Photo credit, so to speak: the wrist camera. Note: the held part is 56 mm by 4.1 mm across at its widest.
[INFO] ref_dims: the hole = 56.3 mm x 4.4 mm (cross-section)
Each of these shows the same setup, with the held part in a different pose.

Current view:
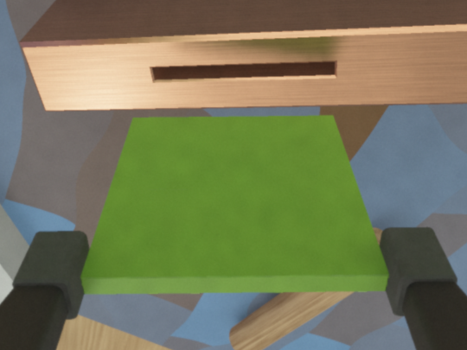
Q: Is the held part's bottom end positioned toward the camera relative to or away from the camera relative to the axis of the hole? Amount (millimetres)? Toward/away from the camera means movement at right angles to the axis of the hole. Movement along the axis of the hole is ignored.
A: Away, 3.4 mm
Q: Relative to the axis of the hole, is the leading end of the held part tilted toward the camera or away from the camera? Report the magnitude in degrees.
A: Away, 10°
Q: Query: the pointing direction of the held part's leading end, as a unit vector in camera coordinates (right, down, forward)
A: [-0.01, -0.60, 0.80]

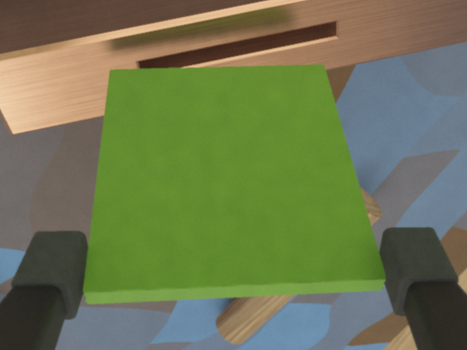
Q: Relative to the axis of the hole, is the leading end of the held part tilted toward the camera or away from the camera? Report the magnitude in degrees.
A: Toward, 1°
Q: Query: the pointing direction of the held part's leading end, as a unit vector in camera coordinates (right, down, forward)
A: [-0.07, -0.78, 0.62]

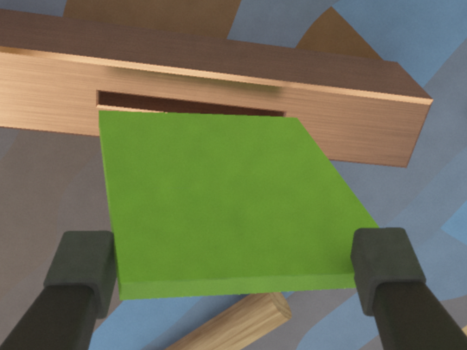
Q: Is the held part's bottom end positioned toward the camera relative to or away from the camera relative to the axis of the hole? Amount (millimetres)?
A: Toward, 3.1 mm
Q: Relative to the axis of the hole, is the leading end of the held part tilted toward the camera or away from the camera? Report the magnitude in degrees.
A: Toward, 1°
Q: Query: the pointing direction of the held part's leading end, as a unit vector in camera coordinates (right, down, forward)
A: [-0.24, -0.61, 0.76]

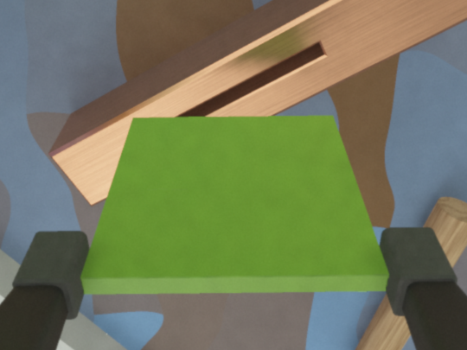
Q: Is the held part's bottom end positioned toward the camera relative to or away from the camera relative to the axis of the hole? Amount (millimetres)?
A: Toward, 1.0 mm
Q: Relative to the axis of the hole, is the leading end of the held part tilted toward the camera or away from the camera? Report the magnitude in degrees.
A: 0°
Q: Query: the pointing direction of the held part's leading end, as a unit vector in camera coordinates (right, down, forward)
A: [-0.01, -0.60, 0.80]

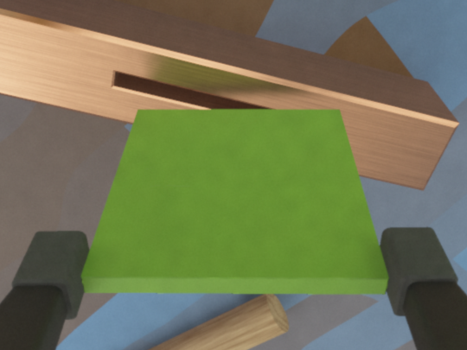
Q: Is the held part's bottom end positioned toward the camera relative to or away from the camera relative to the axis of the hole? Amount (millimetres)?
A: Toward, 0.4 mm
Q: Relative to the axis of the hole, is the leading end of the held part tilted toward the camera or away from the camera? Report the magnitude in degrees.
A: Toward, 2°
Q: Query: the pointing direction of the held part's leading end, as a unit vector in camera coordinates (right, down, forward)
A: [0.02, -0.63, 0.77]

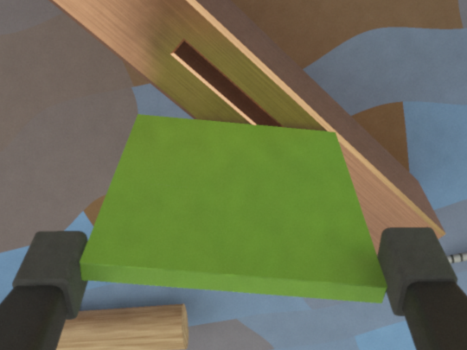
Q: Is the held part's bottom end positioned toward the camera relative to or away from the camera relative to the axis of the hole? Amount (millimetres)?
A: Away, 3.5 mm
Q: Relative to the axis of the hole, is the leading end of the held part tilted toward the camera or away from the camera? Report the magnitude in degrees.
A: Away, 2°
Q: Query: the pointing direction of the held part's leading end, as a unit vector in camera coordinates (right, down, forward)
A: [0.01, -0.58, 0.82]

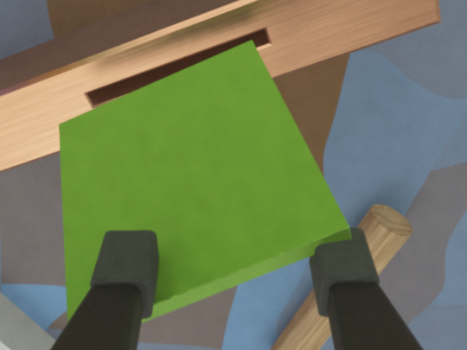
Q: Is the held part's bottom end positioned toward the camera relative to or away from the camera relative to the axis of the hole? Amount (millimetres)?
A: Toward, 0.8 mm
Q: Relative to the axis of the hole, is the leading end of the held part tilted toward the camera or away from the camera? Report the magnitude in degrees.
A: Toward, 4°
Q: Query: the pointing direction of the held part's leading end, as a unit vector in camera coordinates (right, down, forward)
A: [-0.23, -0.72, 0.65]

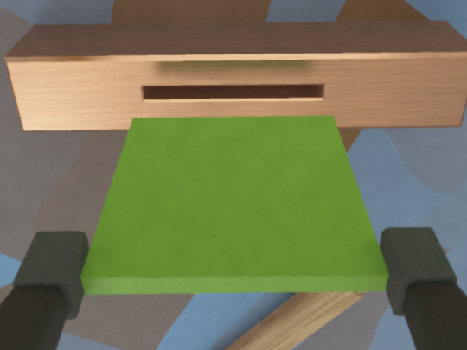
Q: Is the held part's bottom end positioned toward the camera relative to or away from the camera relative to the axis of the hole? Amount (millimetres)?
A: 0.0 mm
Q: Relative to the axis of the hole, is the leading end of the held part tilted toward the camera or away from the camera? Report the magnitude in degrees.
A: 0°
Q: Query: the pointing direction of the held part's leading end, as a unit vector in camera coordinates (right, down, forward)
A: [-0.01, -0.60, 0.80]
